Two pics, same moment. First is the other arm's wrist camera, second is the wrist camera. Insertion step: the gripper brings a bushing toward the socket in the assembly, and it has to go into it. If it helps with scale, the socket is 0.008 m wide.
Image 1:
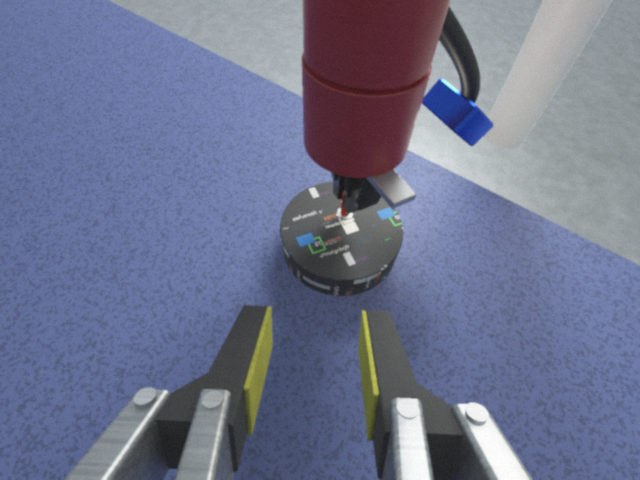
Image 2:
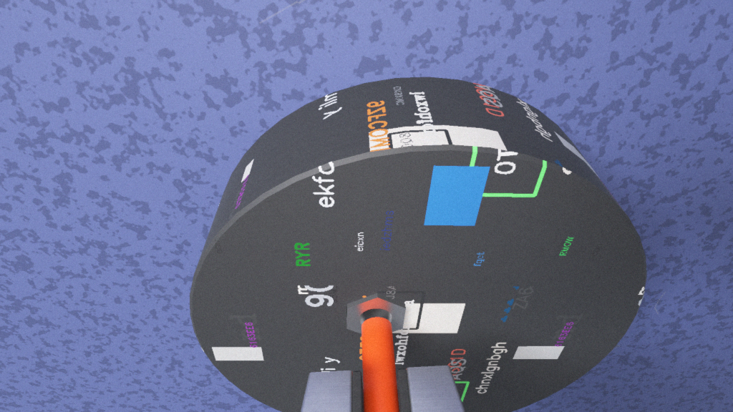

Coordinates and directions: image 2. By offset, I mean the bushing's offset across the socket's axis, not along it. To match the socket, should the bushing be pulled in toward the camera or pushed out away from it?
Pulled in
